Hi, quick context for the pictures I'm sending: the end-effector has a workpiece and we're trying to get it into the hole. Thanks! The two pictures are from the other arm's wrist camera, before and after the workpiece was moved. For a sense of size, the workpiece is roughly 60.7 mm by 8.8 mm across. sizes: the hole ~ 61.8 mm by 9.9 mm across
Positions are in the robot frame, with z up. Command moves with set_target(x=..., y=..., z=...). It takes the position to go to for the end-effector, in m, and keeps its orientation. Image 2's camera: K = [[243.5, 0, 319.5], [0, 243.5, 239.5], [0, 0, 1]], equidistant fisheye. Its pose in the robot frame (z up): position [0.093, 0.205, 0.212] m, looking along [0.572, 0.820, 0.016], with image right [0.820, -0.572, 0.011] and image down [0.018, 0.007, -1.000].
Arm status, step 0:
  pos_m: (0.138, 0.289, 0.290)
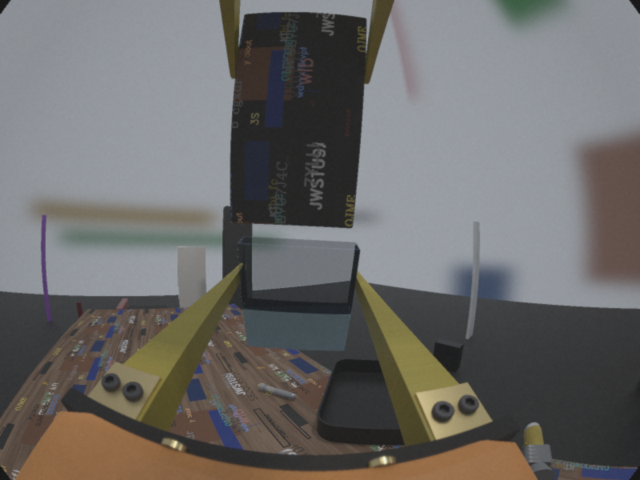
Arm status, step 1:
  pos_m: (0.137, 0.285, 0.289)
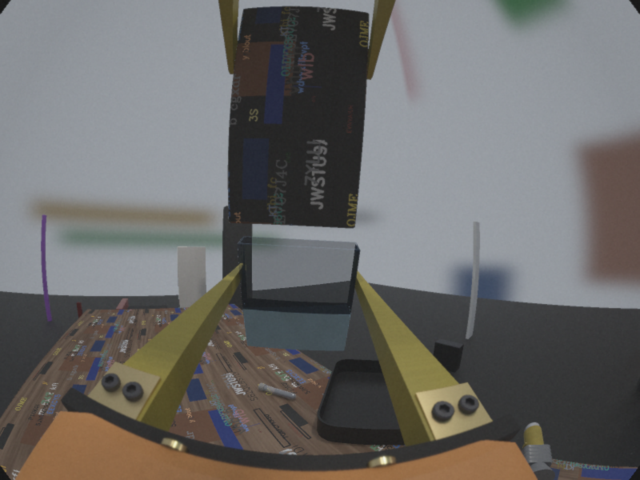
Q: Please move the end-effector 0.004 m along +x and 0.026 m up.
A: set_target(x=0.141, y=0.285, z=0.315)
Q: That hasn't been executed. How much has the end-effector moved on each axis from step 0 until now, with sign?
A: (-0.001, -0.004, -0.001)
